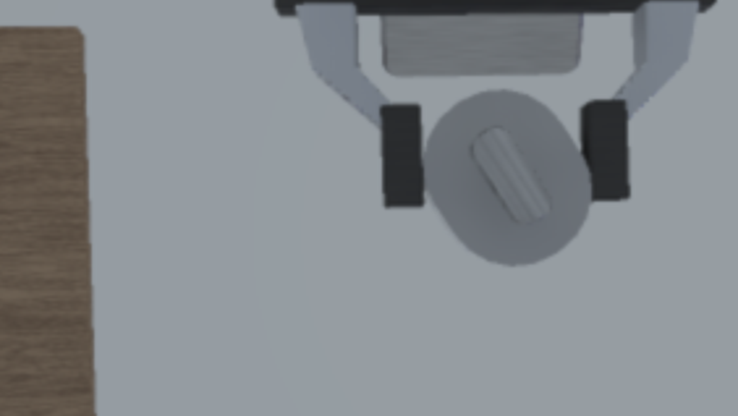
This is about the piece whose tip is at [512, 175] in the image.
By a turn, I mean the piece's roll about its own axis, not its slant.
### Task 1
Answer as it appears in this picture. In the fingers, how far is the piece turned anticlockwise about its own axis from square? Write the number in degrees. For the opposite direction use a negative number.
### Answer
+31.0
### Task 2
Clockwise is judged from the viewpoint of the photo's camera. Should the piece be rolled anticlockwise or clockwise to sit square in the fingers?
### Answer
clockwise
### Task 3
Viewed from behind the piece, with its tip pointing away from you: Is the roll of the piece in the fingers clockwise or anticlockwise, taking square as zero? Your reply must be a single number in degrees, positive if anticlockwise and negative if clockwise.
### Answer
-31.0
